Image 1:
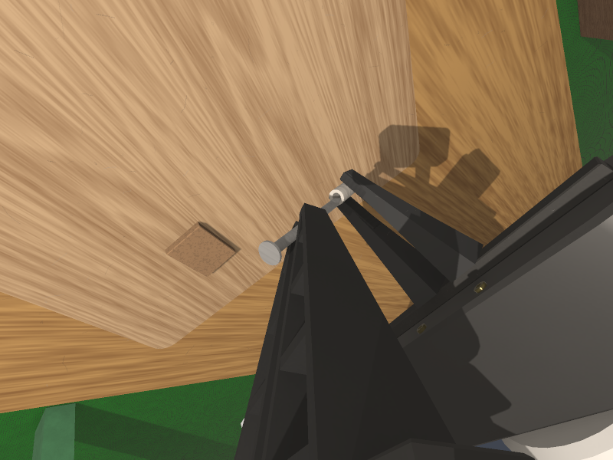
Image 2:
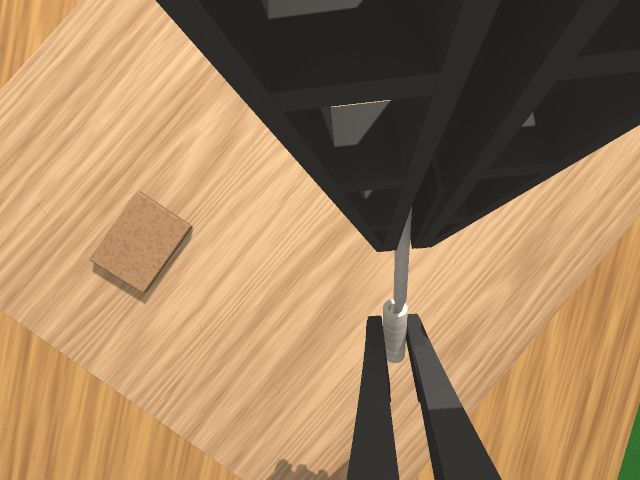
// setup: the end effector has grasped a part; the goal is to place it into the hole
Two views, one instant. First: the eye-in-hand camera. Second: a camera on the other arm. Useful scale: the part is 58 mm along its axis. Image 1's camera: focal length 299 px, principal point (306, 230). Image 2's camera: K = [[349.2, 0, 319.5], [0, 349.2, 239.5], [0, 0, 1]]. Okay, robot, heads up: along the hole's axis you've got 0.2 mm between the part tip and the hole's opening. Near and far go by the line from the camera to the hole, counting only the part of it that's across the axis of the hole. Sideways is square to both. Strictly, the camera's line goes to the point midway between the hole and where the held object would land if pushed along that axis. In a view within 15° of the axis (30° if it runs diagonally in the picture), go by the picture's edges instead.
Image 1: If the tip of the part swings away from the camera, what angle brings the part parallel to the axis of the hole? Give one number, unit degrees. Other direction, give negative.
0.0
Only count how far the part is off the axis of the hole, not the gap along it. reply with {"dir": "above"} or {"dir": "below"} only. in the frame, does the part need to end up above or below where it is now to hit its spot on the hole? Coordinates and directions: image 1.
{"dir": "above"}
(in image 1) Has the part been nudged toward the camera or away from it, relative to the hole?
Toward it
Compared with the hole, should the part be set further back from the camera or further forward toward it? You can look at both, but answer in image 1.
Further back
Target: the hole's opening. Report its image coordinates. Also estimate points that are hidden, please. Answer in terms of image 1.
(336, 197)
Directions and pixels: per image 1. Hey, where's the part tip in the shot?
(340, 198)
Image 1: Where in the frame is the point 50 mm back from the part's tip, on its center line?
(282, 243)
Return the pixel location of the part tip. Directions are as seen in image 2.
(399, 312)
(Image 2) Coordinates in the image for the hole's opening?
(395, 307)
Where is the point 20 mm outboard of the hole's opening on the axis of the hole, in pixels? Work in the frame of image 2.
(396, 260)
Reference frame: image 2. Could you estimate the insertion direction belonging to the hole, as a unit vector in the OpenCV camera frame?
[0.11, 0.80, 0.59]
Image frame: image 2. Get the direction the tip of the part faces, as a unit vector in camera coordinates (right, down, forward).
[0.10, 0.80, 0.59]
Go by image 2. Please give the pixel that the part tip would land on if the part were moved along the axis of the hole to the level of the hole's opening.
(399, 312)
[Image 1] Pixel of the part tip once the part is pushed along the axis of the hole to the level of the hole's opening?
(340, 198)
